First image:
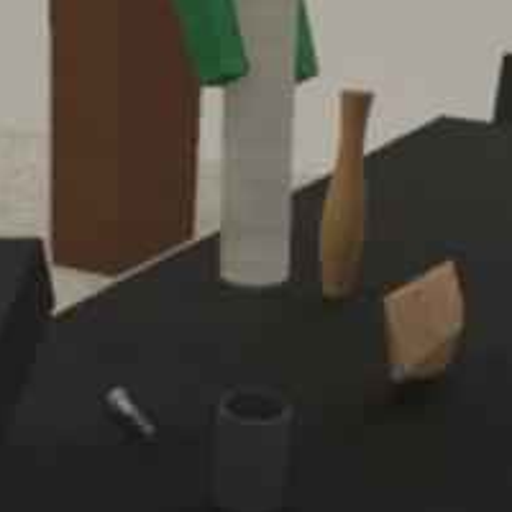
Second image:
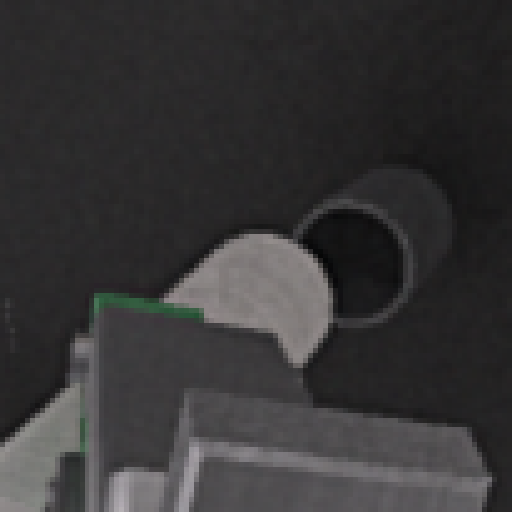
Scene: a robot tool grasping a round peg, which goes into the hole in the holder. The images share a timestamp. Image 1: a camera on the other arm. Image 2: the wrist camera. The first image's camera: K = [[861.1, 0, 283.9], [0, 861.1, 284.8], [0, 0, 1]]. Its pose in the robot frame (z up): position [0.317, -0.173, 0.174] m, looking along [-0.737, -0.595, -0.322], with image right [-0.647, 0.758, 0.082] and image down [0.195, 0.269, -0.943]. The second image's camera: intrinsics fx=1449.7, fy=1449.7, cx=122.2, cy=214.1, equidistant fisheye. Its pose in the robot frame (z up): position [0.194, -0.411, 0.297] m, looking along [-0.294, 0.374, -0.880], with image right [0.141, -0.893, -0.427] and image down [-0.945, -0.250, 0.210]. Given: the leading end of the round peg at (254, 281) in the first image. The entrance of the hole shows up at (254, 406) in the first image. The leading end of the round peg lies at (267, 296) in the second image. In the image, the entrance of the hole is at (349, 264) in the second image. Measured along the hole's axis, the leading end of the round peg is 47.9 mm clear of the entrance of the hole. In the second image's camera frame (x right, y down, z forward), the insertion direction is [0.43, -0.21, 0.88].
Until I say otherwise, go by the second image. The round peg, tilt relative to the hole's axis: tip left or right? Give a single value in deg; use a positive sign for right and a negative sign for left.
-5
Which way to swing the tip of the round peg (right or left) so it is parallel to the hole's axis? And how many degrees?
right, 5°
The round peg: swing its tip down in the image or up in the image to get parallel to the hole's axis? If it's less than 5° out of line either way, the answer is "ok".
ok
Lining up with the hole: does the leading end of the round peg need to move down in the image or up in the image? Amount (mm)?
down, 6.5 mm
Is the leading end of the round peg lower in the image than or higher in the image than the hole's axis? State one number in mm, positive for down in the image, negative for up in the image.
-6.5
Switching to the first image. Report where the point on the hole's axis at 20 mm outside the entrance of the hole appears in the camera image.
(259, 353)
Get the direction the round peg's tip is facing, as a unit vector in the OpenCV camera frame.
[-0.03, 0.97, 0.26]
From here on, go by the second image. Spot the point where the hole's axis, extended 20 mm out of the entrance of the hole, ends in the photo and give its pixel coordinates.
(318, 291)
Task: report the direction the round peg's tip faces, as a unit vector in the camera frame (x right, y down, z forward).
[0.35, -0.25, 0.90]
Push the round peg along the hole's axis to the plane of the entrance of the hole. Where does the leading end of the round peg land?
(351, 231)
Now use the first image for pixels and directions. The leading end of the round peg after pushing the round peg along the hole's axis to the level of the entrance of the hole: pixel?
(244, 412)
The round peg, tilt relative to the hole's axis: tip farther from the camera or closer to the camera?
closer
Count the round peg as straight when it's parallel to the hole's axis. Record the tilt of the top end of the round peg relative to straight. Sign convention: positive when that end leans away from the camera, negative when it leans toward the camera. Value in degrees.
4°
